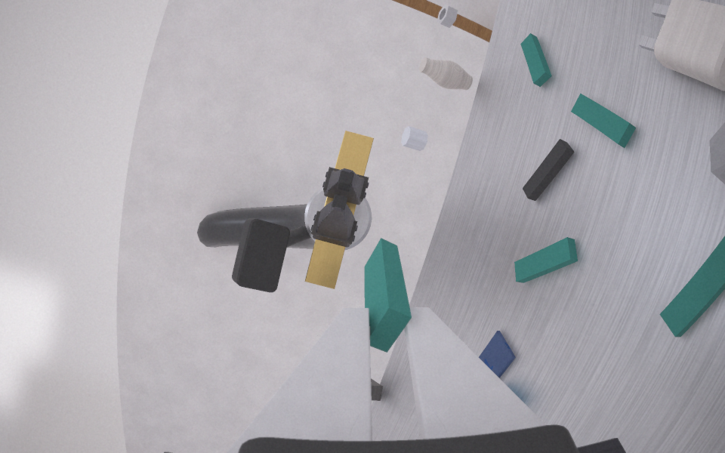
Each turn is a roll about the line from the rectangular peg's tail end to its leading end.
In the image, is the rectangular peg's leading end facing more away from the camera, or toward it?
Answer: away

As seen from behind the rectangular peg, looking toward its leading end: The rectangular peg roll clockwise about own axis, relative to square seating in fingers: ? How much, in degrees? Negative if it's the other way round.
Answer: 27

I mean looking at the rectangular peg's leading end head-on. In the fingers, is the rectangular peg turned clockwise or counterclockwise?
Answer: counterclockwise
